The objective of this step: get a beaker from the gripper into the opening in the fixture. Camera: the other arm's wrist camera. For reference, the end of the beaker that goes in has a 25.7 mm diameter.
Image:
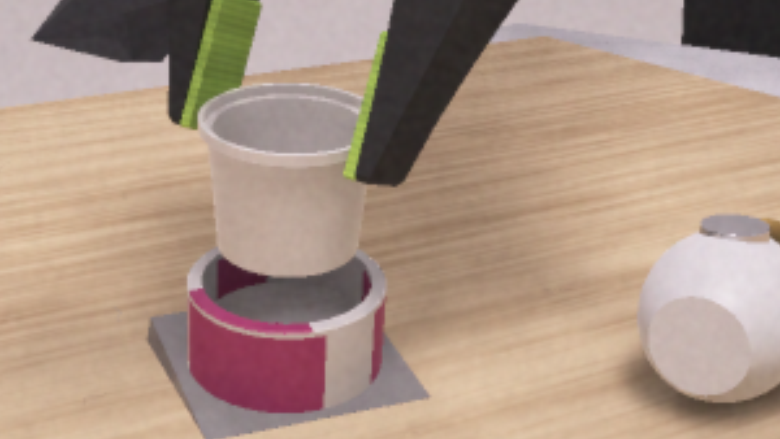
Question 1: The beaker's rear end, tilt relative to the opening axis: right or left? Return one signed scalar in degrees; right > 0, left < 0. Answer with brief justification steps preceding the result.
Leading end at (288, 241)
20 mm back along its center line: (291, 141)
If it were straight, that would be at (291, 141)
The difference has a component of 0.0 px right
At about 5.67 px/mm, that's 0.0 / 5.67 = 0.0 mm
Its rear end leans asin(0.0 / 20) = 0° that way
Final answer: 0

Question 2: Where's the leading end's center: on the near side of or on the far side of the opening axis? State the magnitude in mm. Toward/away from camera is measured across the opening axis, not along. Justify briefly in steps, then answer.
Leading end at (288, 241), opening at (287, 278)
Gap along the axis ≈ 7.7 mm
Pushed straight in, it lands at (287, 278)
Its miss has a component of 0.0 px to the near side
Scale that way ≈ 2.73 px/mm
Offset = 0.0 / 2.73 = 0.0 mm
Final answer: 0.0 mm
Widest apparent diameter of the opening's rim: 170 px
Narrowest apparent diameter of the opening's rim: 85 px
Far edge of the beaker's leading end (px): (289, 209)
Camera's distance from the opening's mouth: 25.0 cm
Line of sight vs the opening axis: 60 deg
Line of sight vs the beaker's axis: 61 deg
